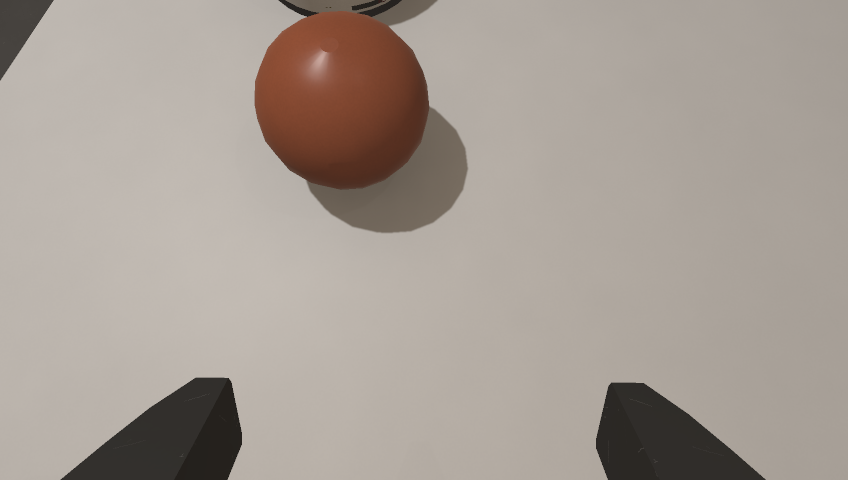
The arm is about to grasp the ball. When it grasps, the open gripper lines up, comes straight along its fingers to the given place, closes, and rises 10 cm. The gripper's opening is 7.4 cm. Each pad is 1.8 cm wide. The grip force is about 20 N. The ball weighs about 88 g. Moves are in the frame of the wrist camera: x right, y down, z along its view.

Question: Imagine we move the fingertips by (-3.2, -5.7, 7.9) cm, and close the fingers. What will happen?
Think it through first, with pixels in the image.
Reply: Open fingertips: (232, 177) and (436, 179)
Their height above the table: 3.4 cm
Way in: clear.
The fingers overlap it by 0.6 cm from their tips.
They only catch its edge, so the first finger pushes it aside.
Answer: A finger catches its edge, and pushes it aside.

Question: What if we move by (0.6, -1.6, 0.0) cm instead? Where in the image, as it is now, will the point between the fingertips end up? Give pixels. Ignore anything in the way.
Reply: (447, 333)

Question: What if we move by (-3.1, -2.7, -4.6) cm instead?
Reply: (139, 309)

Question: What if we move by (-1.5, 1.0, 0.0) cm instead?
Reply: (343, 459)

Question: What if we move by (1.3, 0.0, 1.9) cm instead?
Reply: (474, 383)
